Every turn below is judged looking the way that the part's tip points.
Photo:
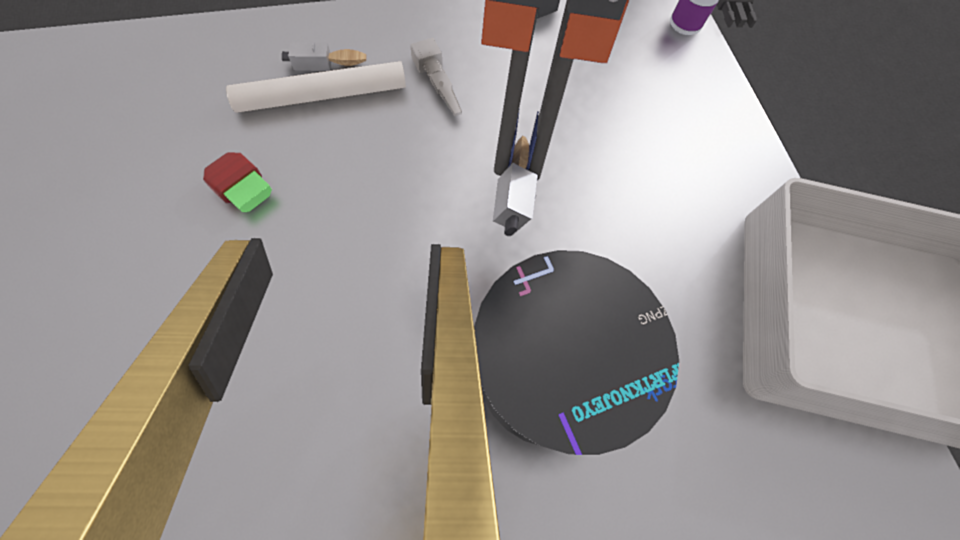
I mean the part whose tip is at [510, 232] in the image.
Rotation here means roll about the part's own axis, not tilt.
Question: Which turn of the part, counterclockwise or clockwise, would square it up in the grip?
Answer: Clockwise

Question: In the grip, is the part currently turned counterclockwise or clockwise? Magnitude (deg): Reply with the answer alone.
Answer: 25 degrees counterclockwise
